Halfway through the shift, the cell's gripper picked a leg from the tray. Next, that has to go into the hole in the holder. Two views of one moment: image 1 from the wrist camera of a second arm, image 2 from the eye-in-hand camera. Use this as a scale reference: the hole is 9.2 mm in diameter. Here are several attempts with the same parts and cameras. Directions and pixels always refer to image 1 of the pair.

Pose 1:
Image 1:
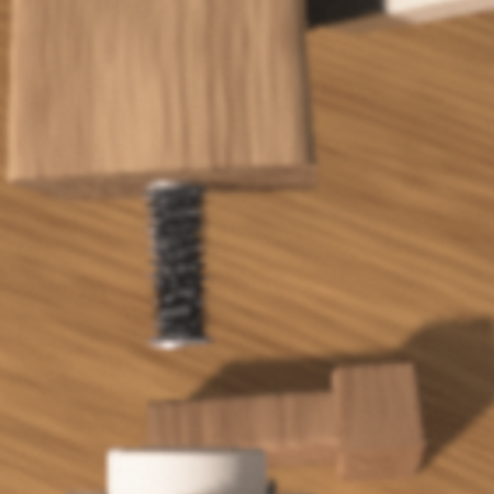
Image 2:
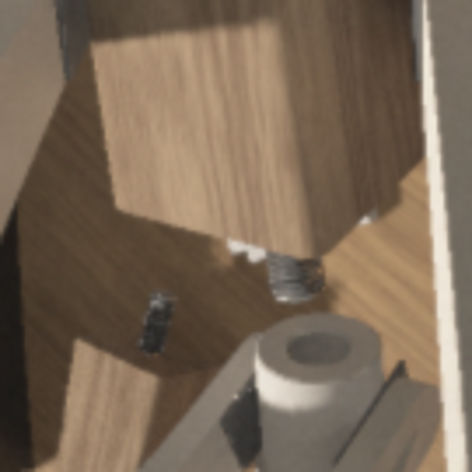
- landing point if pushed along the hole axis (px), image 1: (181, 450)
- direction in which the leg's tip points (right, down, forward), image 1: [0.04, 0.99, 0.10]

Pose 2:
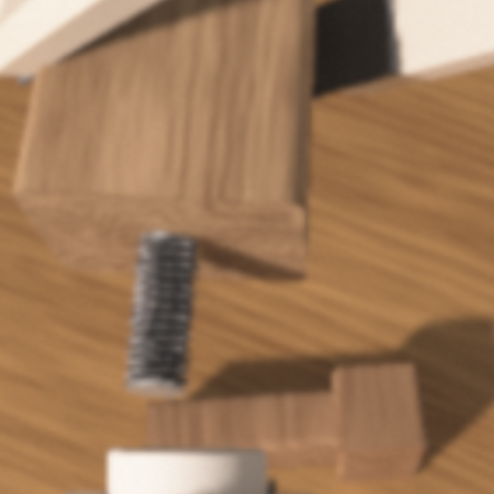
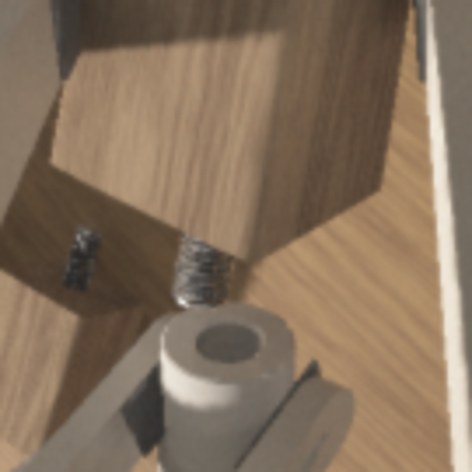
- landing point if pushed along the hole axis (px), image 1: (155, 449)
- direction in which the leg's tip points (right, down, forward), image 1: [-0.07, 0.98, -0.16]
